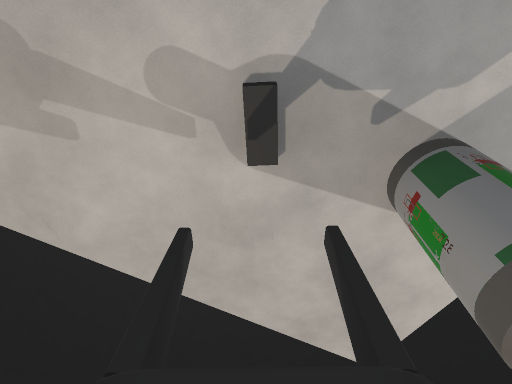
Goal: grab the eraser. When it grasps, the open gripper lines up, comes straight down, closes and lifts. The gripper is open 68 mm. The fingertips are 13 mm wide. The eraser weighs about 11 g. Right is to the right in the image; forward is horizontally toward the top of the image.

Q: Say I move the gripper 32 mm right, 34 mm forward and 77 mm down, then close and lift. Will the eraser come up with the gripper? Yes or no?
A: No
